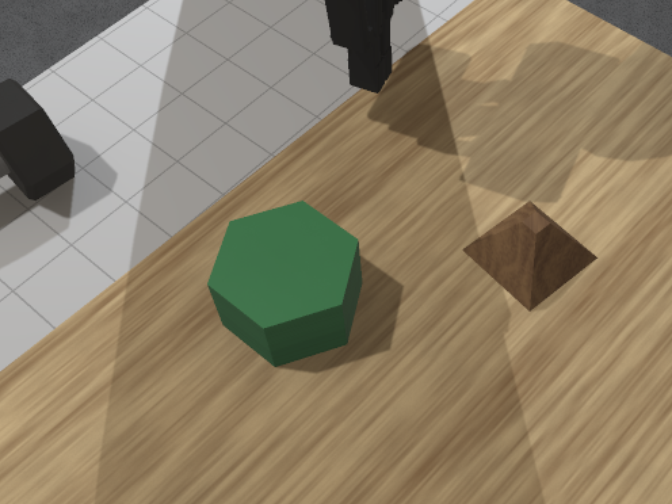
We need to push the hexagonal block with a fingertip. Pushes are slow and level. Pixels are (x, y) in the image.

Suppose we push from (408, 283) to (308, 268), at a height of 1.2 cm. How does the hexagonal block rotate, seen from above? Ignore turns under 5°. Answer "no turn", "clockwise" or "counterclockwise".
counterclockwise
